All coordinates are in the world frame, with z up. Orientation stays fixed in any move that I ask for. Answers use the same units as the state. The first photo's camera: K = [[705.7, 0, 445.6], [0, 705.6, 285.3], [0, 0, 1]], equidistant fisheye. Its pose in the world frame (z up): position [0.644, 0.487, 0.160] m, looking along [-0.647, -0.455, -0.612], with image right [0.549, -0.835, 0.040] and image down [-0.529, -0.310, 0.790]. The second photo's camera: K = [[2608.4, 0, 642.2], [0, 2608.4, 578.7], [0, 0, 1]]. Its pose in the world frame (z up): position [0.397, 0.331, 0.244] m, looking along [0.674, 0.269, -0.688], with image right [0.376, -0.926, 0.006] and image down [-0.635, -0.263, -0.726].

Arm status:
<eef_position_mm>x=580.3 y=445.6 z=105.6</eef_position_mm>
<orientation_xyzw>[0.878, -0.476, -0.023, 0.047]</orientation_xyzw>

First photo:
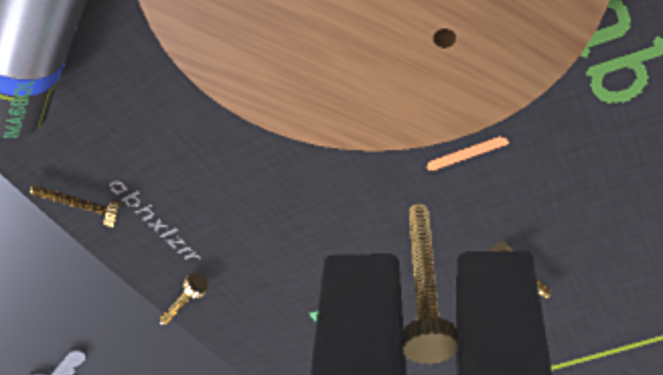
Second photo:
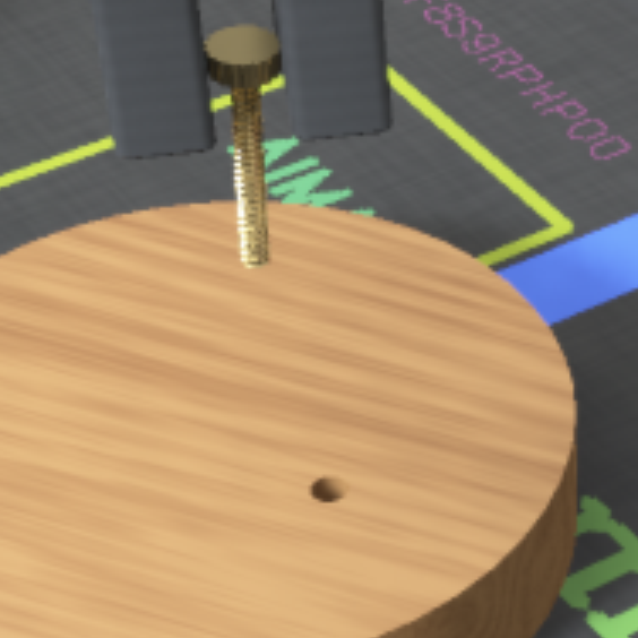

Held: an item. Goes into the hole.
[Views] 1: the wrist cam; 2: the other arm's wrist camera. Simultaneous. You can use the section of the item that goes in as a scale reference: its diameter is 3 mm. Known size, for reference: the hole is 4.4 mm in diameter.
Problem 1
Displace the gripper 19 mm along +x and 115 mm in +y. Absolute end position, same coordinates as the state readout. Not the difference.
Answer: x=599.3 y=560.6 z=105.6
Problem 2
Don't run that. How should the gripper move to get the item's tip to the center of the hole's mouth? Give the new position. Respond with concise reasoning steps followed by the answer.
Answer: Now at x=580.3 y=445.6 z=105.6
Move by x=8.5 y=-0.8 z=-37.3
x: 580.3 + 8.5 = 588.8
y: 445.6 - 0.8 = 444.8
z: 105.6 - 37.3 = 68.3
So: x=588.8 y=444.8 z=68.3
